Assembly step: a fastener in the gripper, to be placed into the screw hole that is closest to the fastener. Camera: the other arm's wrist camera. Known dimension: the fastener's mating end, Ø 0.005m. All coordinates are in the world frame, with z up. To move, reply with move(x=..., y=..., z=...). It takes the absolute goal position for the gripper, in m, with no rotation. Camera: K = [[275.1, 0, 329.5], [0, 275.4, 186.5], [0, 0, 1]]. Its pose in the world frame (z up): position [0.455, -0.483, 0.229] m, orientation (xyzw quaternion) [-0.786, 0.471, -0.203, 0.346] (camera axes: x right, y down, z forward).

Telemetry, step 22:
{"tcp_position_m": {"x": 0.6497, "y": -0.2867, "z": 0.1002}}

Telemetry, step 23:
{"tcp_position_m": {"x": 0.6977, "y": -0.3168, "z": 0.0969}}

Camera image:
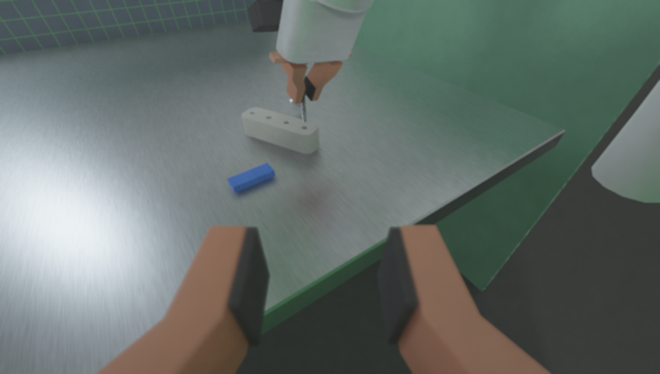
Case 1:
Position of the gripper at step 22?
{"x": 0.6497, "y": -0.2867, "z": 0.1002}
